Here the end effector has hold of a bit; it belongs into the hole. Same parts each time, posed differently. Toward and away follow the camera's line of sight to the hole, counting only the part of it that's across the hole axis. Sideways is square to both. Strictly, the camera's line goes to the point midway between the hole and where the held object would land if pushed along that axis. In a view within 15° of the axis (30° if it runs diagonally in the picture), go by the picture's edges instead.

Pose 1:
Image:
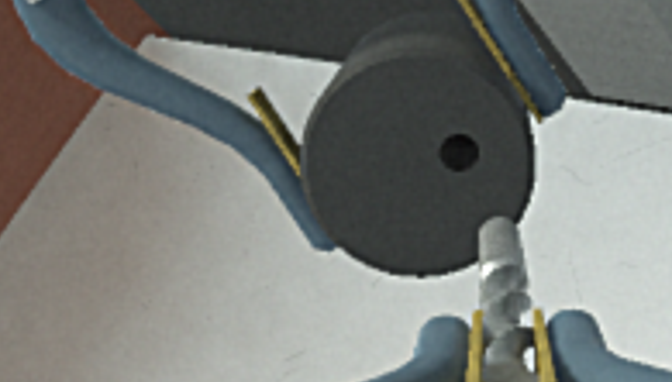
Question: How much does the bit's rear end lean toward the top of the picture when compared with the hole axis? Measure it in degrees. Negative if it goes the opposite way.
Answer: 7

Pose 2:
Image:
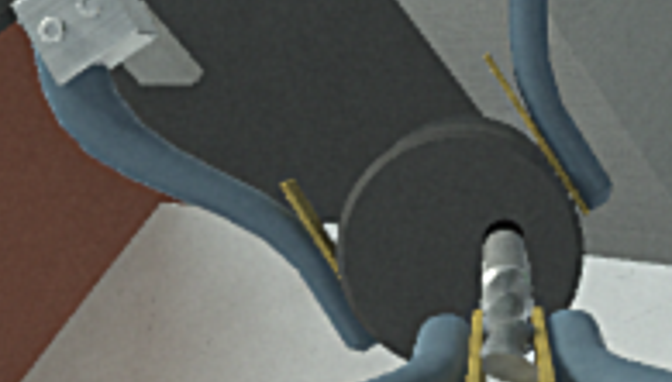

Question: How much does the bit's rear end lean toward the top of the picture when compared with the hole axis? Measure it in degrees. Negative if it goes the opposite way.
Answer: 0

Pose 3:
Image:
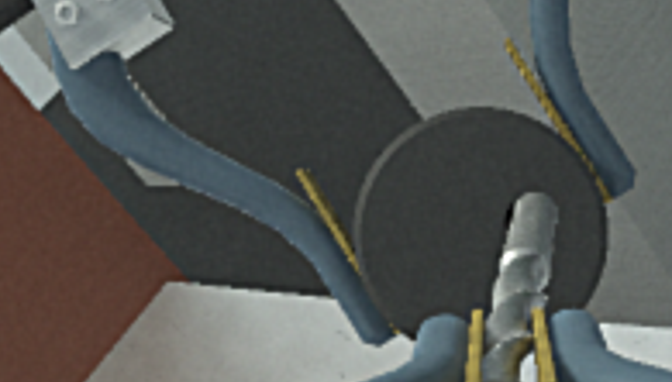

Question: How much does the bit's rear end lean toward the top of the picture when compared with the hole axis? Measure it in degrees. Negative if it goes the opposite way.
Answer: -12

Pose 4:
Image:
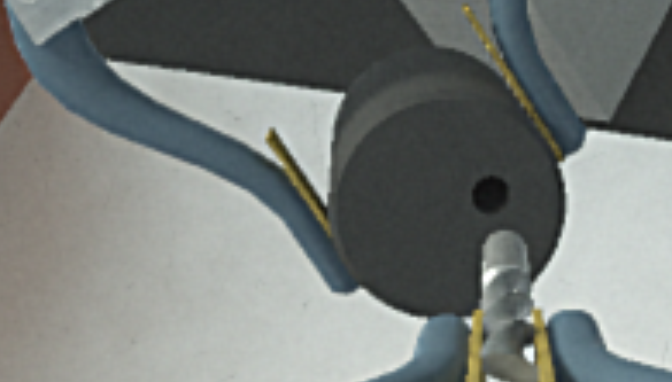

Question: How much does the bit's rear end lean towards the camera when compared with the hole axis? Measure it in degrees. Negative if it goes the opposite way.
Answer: 11

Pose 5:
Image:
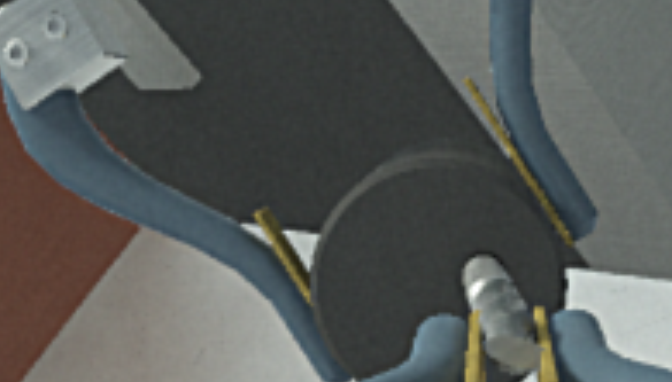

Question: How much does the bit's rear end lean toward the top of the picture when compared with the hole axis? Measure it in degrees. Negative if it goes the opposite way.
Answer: 4

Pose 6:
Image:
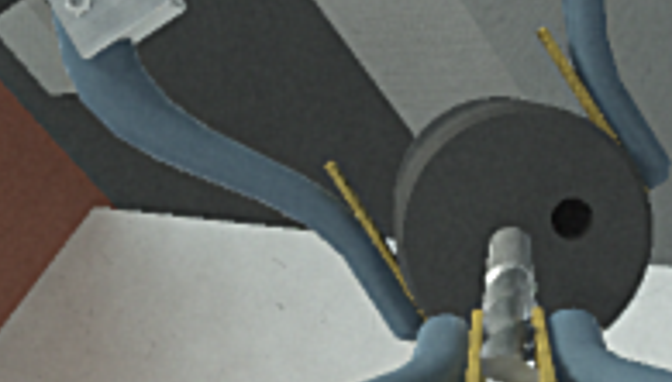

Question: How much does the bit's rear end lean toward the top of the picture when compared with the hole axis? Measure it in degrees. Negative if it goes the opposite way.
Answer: -1

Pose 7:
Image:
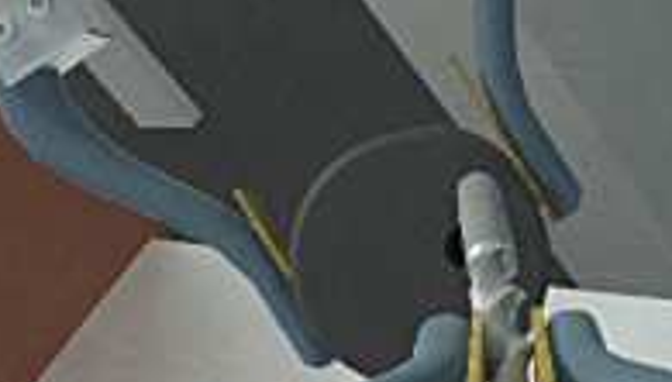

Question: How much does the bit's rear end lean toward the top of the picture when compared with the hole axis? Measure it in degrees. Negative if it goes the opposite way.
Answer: -12

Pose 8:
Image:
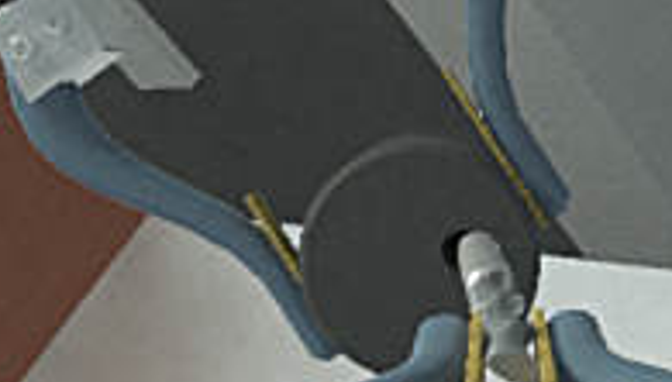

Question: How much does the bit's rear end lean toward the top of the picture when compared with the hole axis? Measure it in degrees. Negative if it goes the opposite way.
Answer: 0
